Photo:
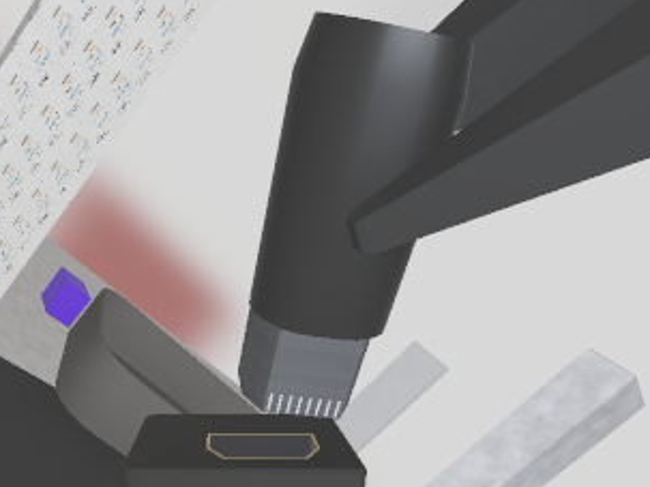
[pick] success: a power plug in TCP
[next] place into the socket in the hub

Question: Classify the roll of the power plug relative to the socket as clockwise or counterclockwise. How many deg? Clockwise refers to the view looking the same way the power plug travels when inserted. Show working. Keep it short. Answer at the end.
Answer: Across its tip, its midline runs from (240, 390) to (345, 401)
Matched to the socket, that would run from (240, 388) to (346, 404)
So it's rolled about 5° counterclockwise
Answer: Counterclockwise, 5 degrees

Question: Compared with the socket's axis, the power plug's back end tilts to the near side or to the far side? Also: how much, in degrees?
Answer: Near side, 15 degrees

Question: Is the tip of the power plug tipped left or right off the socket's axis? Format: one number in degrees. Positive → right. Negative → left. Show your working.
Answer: Tip at (294, 396)
50 mm back along its center line: (379, 81)
If it were straight, that would be at (310, 86)
The difference has a component of 62.0 px right
At about 6.83 px/mm, that's 62.0 / 6.83 = 9.1 mm
Its back end leans asin(9.1 / 50) = 10° that way, so its tip points left
Answer: -10
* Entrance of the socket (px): (262, 445)
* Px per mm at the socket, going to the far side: 1.6
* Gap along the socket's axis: 10.2 mm
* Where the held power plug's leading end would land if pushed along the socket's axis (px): (291, 446)
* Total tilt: 18 degrees
